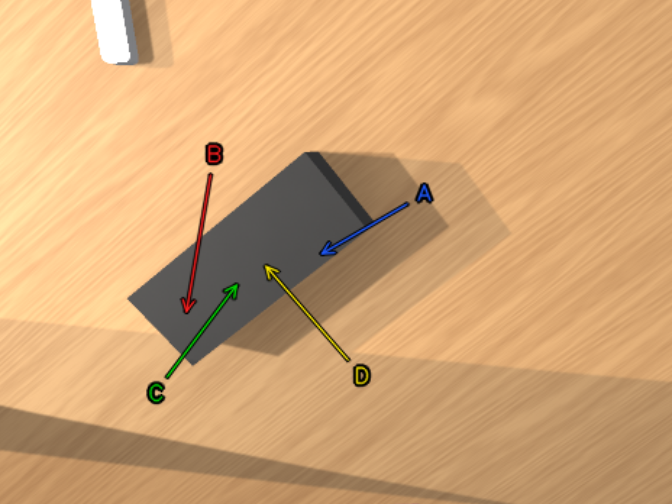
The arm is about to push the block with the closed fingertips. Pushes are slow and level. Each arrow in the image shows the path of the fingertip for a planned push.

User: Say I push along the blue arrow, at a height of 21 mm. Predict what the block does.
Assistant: It slides, and turns clockwise by about 10° (seen from above).
